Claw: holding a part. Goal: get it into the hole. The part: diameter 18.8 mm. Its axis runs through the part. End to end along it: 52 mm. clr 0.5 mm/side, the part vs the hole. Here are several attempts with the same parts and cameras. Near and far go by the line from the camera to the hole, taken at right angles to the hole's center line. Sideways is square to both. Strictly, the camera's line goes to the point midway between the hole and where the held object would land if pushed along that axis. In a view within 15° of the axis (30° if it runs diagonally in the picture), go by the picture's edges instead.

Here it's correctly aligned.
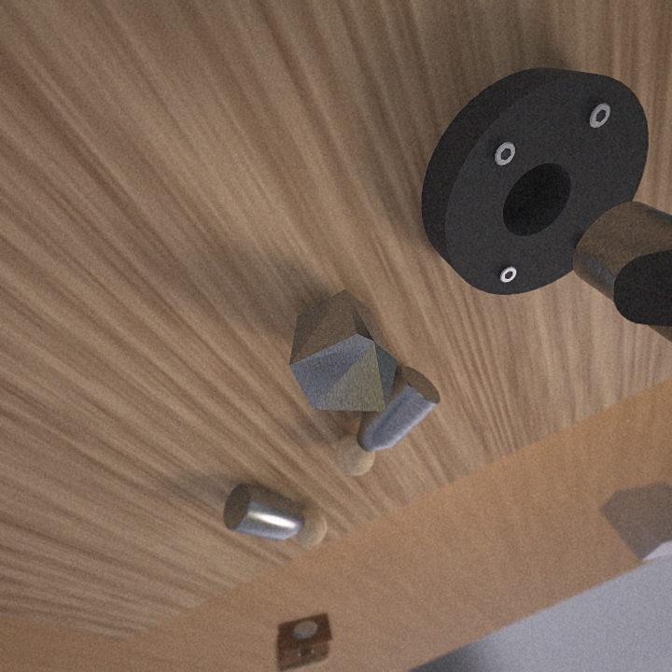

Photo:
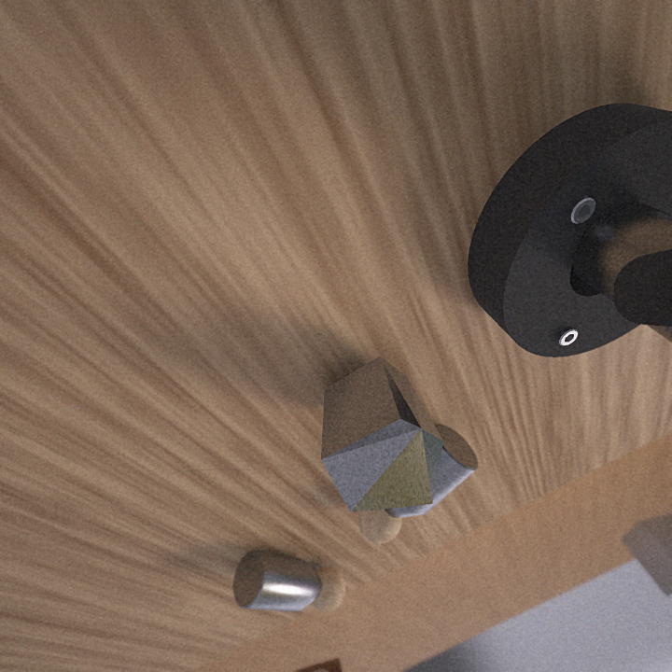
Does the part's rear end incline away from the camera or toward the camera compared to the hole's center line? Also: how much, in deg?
toward, 1°
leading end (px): (610, 242)
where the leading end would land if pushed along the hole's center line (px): (608, 241)
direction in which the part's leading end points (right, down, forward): [-0.24, -0.59, 0.77]

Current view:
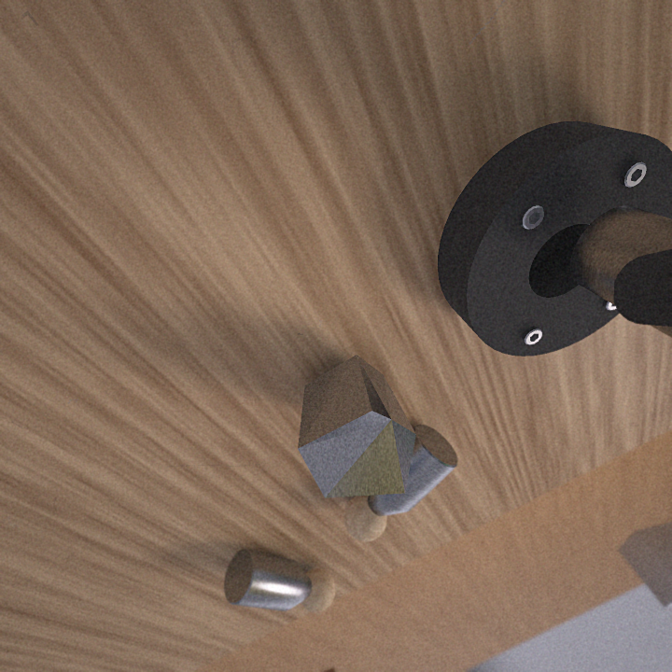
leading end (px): (605, 247)
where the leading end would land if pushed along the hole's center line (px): (578, 233)
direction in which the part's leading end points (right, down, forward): [-0.27, -0.52, 0.81]

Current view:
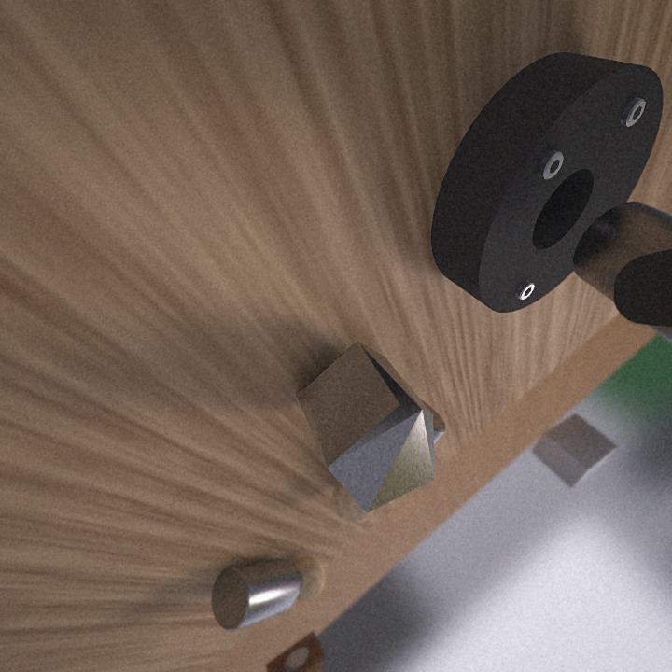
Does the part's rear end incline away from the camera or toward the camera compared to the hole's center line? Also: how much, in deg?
toward, 19°
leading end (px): (610, 242)
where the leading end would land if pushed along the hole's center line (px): (559, 218)
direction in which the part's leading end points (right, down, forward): [-0.24, -0.59, 0.77]

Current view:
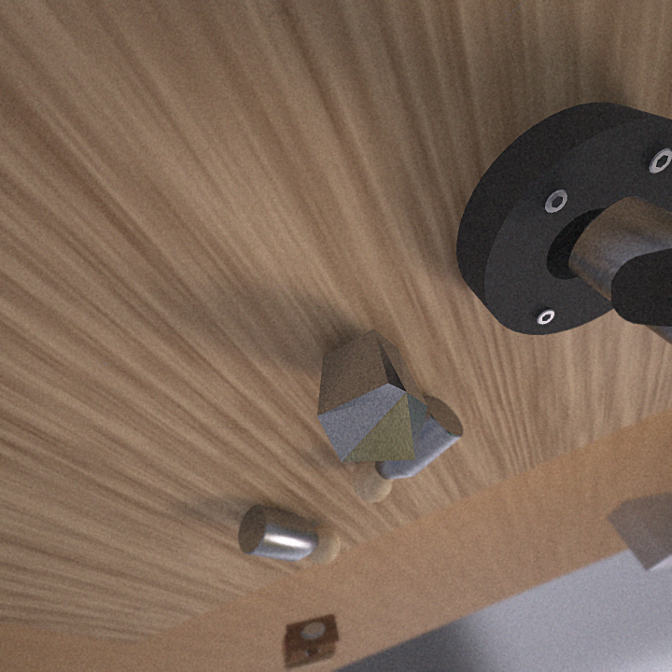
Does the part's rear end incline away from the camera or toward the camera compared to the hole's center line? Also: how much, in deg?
away, 12°
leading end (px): (604, 236)
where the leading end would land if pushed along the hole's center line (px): (569, 214)
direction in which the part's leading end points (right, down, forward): [-0.41, -0.65, 0.64]

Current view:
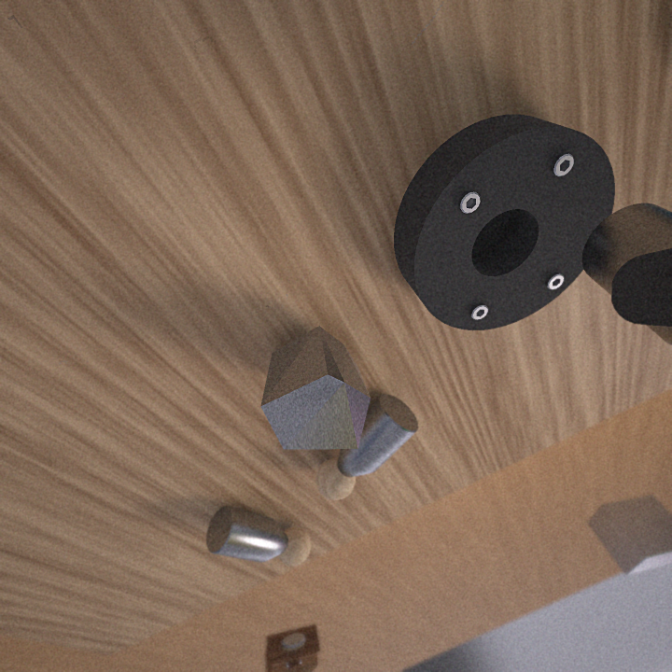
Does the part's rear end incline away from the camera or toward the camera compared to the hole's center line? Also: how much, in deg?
toward, 10°
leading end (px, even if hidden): (624, 244)
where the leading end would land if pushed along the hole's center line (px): (556, 206)
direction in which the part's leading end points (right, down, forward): [-0.06, -0.58, 0.81]

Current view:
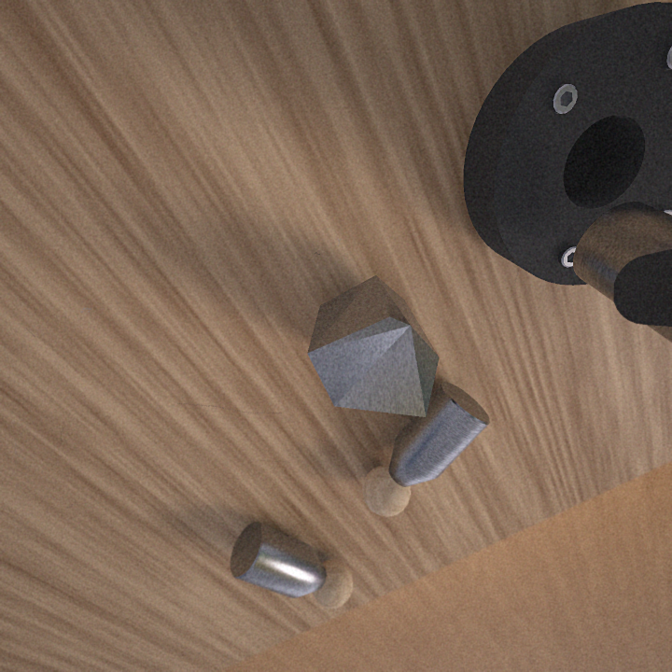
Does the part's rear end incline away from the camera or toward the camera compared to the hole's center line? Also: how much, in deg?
away, 6°
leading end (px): (610, 242)
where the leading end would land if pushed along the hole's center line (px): (575, 229)
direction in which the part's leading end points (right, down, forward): [-0.24, -0.59, 0.77]

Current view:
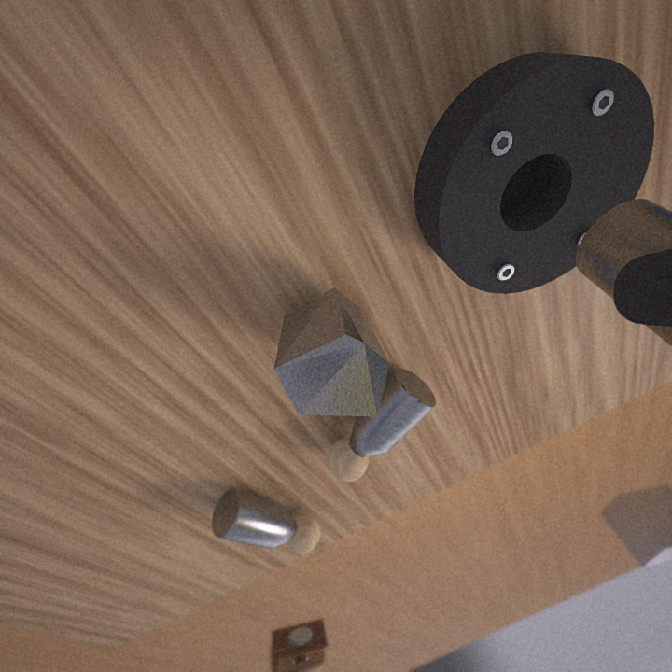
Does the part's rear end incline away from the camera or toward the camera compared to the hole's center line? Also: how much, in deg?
toward, 1°
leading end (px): (615, 239)
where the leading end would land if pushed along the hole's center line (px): (549, 203)
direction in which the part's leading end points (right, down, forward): [-0.21, -0.64, 0.74]
